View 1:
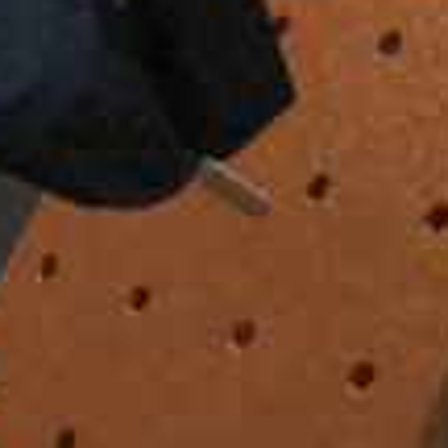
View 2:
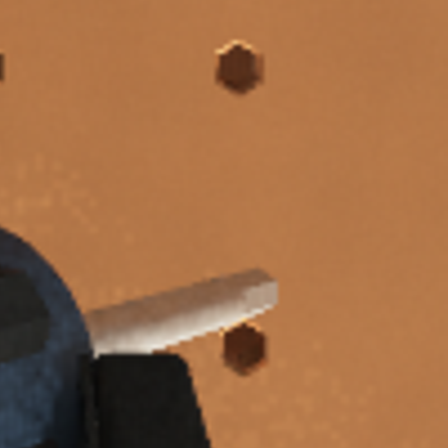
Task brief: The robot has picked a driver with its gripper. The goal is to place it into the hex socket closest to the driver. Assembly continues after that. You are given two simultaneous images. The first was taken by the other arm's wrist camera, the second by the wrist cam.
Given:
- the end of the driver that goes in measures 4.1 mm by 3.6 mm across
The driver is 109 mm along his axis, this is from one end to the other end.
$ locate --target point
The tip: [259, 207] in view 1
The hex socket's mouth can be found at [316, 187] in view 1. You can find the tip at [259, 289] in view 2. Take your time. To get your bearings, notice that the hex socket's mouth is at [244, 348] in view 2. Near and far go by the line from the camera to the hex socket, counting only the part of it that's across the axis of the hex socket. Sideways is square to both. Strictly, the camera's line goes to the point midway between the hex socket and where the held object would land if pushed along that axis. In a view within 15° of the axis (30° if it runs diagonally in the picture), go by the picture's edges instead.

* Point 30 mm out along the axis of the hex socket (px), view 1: [207, 95]
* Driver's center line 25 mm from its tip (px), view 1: [217, 180]
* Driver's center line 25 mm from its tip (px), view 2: [165, 318]
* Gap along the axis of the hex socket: 9 mm
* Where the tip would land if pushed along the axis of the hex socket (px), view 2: [242, 259]
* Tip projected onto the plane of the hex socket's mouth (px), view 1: [293, 233]
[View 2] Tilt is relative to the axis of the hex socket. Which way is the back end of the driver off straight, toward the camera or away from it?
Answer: Toward the camera, by 24°.
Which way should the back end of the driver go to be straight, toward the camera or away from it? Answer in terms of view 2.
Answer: Away from the camera, by 24°.
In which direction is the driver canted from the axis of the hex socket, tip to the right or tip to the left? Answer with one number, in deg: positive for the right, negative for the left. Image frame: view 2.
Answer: 20
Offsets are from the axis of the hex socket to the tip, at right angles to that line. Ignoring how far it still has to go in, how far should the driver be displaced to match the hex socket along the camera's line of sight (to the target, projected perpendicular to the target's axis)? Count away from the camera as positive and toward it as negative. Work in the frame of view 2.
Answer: +8 mm
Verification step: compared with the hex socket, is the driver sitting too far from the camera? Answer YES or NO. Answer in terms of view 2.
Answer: NO
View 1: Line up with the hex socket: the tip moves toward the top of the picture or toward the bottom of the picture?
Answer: Up
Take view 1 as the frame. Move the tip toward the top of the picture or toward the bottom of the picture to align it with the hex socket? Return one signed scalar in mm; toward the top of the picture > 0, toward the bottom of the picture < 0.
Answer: 8
